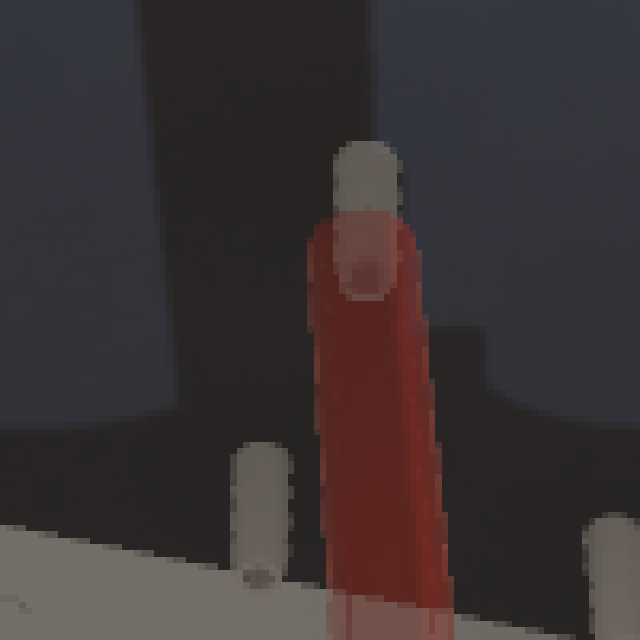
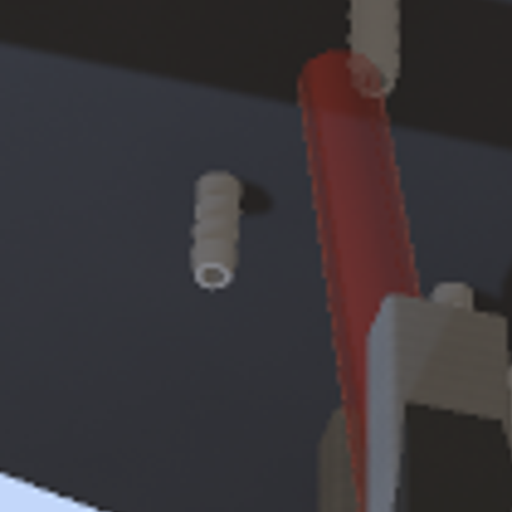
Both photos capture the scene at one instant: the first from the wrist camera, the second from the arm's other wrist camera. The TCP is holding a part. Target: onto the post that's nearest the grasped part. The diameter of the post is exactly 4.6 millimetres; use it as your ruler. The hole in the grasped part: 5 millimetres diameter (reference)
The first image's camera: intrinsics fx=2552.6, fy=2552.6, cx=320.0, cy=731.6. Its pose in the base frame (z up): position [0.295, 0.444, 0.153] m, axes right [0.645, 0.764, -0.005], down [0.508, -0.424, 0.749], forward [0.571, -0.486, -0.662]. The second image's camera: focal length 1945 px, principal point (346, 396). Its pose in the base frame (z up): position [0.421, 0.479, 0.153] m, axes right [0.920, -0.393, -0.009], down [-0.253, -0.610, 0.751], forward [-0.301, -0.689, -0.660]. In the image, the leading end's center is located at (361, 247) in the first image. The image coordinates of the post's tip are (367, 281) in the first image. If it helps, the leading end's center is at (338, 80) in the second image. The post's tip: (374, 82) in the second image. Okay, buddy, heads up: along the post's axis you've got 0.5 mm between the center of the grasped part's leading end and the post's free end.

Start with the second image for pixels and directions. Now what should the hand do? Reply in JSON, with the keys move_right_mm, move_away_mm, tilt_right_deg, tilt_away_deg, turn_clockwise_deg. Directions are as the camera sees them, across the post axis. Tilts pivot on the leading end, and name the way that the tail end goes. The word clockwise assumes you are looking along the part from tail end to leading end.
{"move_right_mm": 3.2, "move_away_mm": 0.5, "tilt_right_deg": -7, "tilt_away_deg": 1, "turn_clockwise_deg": 0}
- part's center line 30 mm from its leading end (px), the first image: (390, 608)
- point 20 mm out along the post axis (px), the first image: (369, 487)
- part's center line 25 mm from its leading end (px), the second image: (371, 277)
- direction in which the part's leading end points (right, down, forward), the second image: [-0.11, -0.73, 0.67]
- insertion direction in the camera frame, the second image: [0.01, -0.75, 0.66]
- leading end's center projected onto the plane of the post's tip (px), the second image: (338, 76)
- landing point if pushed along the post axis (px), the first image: (361, 242)
